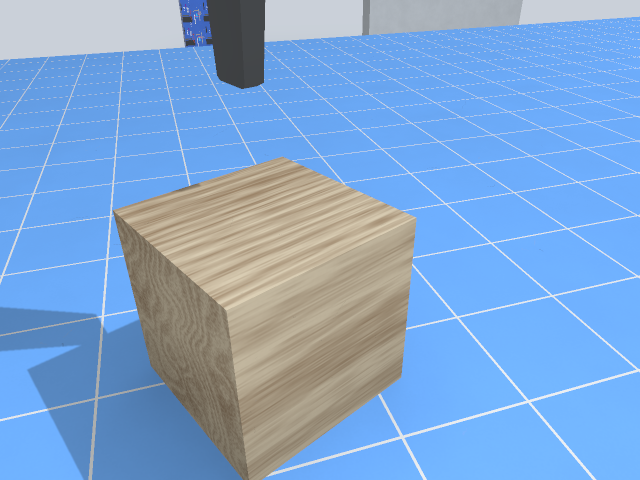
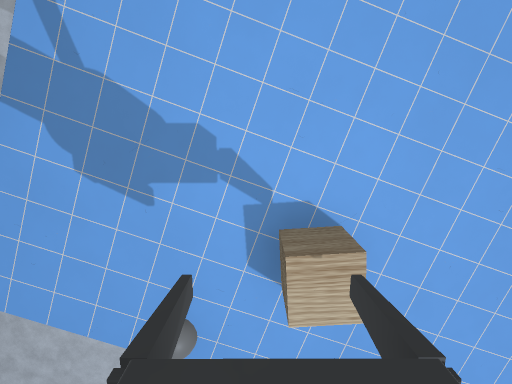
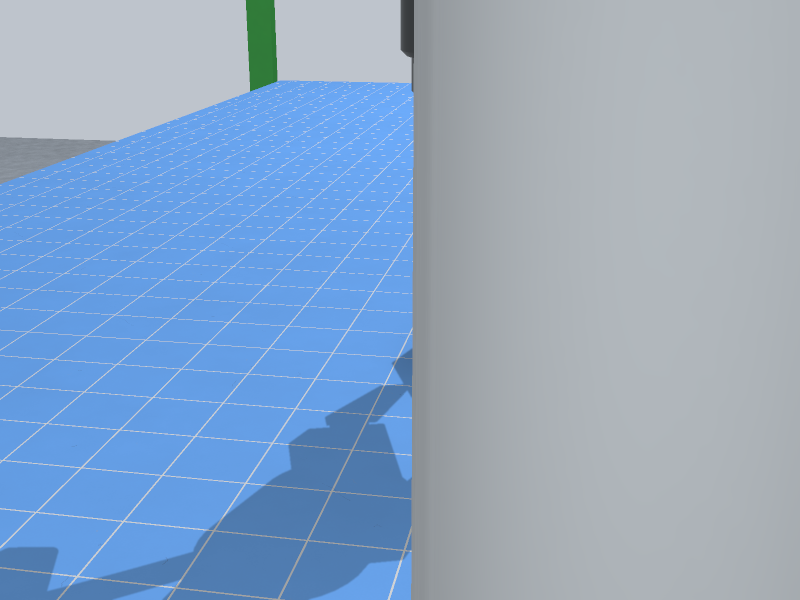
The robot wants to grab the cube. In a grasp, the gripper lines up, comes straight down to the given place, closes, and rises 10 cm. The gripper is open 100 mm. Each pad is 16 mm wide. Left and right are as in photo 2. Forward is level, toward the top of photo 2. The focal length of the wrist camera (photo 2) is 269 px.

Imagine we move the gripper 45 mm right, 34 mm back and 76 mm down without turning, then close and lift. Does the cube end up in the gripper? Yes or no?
Yes

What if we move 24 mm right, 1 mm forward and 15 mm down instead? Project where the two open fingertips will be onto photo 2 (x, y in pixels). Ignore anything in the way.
(232, 272) and (377, 272)

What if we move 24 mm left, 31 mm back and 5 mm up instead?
(156, 334) and (312, 333)
